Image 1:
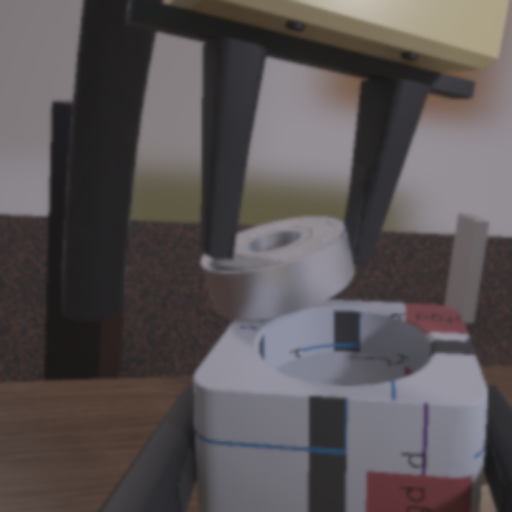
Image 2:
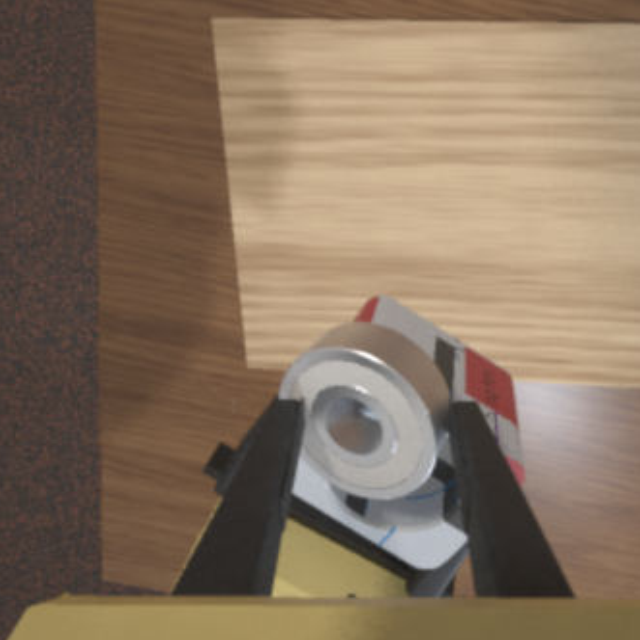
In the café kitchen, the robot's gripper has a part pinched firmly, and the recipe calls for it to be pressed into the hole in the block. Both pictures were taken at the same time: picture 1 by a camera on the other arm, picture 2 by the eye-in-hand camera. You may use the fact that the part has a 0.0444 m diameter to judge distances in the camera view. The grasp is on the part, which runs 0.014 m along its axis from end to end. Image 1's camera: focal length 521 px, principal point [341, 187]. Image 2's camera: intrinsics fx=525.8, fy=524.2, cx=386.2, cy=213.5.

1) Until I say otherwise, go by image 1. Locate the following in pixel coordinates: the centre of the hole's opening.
[345, 339]
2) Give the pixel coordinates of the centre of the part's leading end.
[284, 283]
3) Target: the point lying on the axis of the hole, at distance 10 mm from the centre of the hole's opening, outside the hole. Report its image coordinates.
[346, 302]
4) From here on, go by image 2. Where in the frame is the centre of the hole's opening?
[392, 474]
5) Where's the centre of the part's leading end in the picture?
[374, 394]
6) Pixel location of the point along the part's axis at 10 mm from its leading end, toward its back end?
[359, 416]
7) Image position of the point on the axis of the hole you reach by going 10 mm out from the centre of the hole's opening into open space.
[388, 501]
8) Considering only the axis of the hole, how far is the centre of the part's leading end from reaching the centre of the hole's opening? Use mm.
5 mm
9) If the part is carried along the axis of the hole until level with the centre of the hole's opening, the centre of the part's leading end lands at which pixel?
[377, 382]
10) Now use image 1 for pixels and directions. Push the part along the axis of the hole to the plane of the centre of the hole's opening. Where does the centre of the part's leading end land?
[284, 300]
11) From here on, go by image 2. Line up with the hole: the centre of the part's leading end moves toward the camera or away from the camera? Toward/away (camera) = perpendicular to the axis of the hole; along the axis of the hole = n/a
away
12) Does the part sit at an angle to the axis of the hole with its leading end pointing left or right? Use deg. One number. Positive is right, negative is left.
13.4
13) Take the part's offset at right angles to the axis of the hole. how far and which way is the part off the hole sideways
10 mm left
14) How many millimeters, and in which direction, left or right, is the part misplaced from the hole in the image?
10 mm, left
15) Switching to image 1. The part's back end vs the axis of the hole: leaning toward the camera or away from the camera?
toward
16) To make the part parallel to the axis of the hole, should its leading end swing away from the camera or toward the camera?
toward
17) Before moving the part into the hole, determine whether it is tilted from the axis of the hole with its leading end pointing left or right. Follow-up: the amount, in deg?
right, 12.8°
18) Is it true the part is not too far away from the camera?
No
